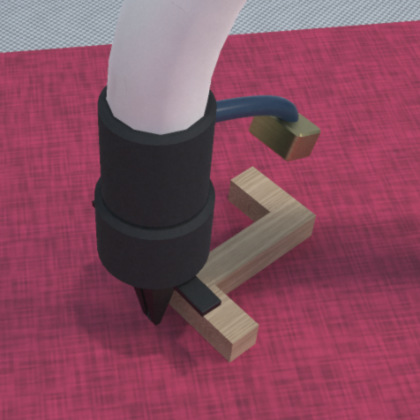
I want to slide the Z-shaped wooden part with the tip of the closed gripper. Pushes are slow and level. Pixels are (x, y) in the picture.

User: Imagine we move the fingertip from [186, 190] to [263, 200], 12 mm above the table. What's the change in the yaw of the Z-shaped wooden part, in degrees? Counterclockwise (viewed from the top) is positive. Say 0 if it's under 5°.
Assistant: -15
